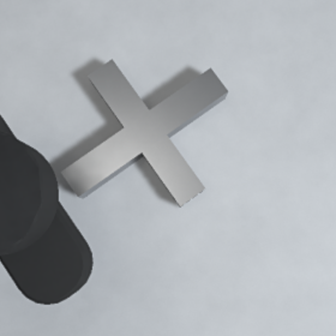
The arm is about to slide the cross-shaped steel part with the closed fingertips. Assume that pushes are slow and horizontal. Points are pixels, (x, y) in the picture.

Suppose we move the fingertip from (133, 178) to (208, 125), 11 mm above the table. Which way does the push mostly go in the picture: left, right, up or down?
right

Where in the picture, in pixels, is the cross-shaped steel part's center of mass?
(146, 133)

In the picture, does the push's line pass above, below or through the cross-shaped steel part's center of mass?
Below it

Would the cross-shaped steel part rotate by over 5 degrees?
Yes.
